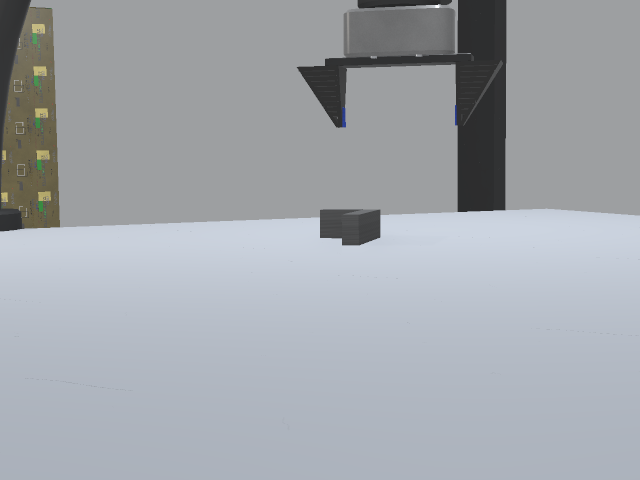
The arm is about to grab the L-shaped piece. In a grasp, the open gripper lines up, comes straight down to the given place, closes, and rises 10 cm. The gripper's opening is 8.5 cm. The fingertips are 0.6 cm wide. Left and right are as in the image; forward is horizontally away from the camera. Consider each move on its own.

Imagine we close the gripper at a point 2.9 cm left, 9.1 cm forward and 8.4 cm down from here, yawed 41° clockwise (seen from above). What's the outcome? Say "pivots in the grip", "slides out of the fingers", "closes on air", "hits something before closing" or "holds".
hits something before closing

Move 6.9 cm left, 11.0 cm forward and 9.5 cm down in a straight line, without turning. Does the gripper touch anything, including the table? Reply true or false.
true

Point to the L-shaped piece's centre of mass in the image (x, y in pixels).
(355, 225)

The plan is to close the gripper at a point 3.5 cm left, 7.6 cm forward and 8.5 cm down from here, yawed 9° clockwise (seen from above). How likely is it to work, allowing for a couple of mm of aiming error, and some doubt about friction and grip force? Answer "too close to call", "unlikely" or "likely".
likely

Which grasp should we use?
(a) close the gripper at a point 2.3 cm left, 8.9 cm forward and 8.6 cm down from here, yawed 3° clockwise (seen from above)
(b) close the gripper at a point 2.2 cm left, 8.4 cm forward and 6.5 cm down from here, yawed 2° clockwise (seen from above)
(a)

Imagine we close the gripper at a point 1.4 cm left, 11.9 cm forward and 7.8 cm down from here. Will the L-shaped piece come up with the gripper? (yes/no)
no

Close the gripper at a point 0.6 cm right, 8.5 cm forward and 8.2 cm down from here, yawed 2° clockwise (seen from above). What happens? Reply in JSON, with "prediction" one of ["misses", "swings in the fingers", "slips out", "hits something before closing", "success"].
{"prediction": "success"}

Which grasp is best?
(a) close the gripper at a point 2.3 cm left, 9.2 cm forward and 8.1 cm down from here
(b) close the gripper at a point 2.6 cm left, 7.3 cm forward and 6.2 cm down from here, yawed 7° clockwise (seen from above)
(a)

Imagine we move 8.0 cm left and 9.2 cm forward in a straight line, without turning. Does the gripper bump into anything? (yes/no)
no

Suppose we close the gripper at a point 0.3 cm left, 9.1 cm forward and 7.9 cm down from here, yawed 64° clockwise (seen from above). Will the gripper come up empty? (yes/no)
yes

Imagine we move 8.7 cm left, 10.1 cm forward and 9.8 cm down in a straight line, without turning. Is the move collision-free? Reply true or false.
false

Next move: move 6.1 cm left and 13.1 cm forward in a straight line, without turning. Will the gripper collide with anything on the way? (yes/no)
no
